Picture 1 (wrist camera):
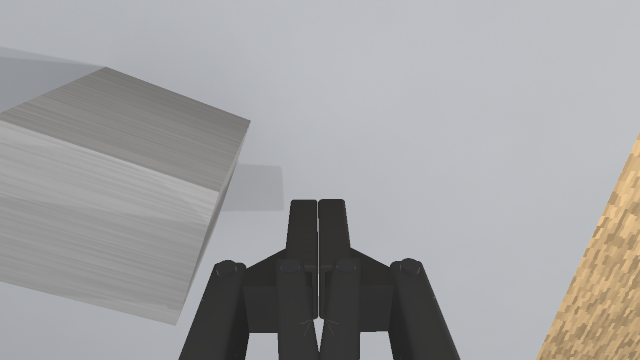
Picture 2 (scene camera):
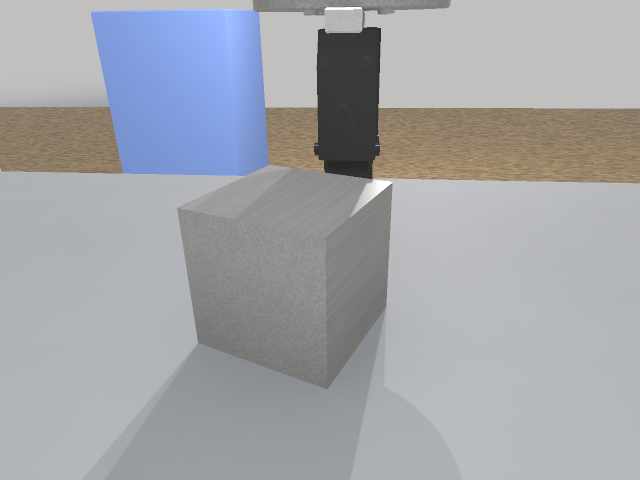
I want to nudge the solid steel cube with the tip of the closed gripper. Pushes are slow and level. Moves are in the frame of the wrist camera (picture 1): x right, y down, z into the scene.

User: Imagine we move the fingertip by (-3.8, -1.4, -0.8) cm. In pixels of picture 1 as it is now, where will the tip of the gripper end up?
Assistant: (192, 179)

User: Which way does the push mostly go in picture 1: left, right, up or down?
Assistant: left

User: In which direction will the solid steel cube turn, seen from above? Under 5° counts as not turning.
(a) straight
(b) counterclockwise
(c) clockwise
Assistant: b

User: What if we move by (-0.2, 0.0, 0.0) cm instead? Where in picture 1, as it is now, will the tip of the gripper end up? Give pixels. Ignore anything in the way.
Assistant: (310, 223)

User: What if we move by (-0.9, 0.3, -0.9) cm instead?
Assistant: (286, 235)
